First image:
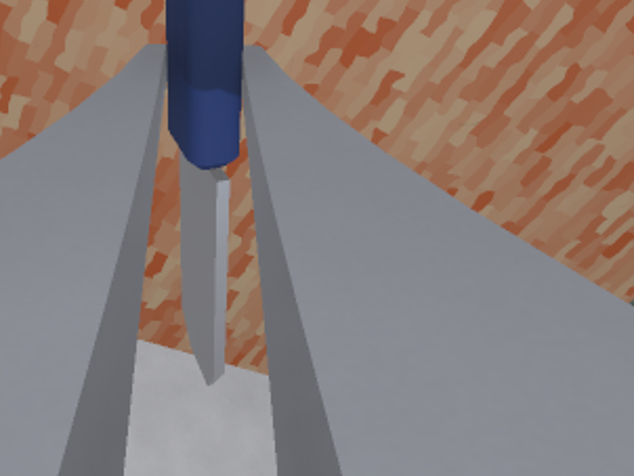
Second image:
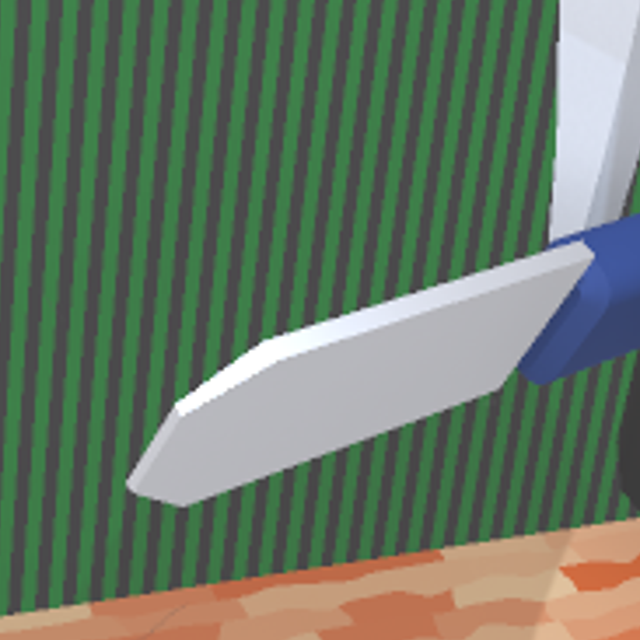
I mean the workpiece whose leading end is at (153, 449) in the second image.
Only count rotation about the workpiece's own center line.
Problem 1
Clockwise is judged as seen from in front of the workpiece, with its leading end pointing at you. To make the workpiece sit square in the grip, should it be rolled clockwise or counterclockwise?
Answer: counterclockwise

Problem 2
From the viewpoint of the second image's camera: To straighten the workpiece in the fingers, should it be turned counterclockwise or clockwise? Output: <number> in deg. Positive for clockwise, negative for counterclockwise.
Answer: -19.5

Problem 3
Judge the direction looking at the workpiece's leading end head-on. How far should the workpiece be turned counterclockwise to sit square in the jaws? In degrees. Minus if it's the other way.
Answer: 19.5

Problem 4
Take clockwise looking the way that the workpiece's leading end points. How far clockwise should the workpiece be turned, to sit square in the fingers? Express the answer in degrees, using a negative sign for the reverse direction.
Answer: 19.5
